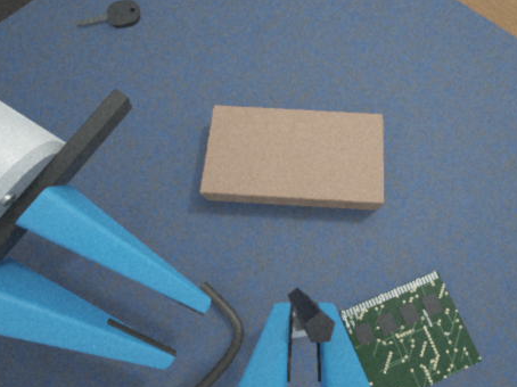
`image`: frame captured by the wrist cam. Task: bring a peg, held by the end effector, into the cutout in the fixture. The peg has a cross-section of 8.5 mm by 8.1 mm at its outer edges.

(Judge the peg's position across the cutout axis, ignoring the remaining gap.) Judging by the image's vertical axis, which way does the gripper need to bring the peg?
Down
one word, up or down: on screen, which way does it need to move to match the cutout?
down
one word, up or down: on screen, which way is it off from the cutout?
up
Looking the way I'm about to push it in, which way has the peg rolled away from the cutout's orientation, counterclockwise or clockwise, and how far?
Clockwise, 10°.
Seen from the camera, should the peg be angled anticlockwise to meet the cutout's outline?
Yes
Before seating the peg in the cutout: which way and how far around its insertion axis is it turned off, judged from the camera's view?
clockwise 10°
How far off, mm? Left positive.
1.5 mm
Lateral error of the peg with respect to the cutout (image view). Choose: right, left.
Left
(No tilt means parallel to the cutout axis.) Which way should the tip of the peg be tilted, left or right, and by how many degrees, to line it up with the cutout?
Right, 8 degrees
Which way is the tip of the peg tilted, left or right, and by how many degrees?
Left, 8 degrees
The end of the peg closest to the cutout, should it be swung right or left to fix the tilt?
It should be swung right.
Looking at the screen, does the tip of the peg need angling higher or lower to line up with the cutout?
Lower
